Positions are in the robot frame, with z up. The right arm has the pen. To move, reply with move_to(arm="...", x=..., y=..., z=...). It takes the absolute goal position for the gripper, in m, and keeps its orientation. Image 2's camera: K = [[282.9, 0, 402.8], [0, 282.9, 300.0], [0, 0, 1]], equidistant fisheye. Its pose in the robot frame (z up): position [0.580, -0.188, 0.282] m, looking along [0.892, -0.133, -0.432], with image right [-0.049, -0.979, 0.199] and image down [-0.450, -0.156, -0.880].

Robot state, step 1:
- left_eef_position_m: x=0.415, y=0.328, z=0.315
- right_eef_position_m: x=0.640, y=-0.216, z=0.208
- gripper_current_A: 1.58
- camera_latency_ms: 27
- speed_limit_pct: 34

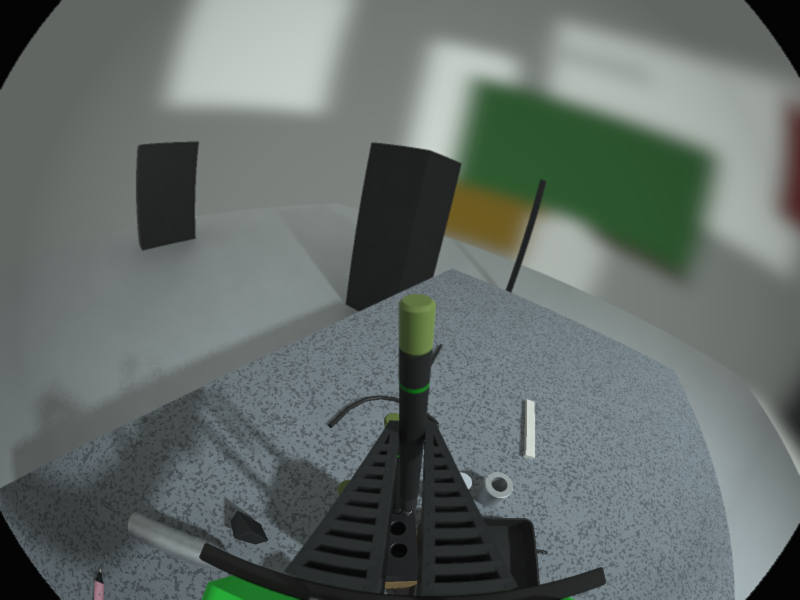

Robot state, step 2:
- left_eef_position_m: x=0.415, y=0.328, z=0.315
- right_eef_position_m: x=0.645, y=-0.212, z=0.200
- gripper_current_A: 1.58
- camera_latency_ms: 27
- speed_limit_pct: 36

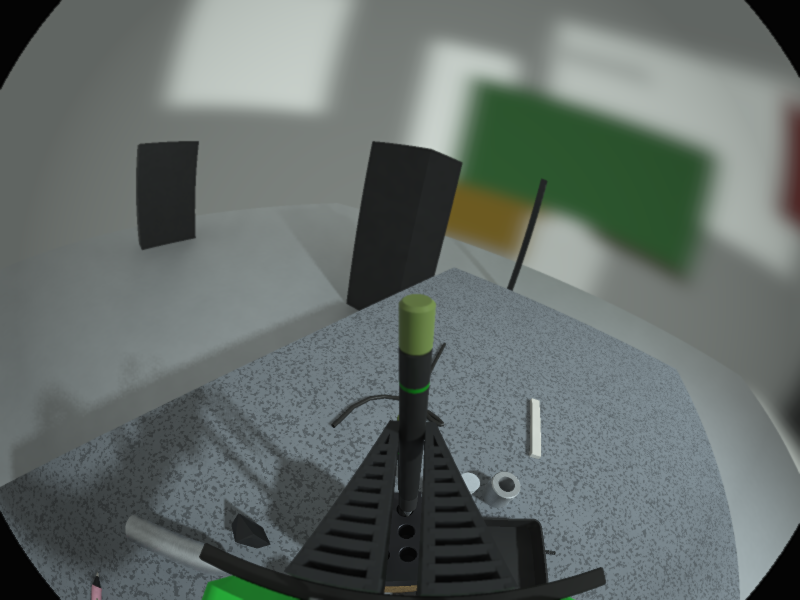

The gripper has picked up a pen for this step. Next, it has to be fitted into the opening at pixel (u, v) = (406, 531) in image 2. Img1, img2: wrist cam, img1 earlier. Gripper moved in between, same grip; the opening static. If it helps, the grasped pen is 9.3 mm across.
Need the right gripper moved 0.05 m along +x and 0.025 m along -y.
move_to(arm="right", x=0.695, y=-0.237, z=0.200)
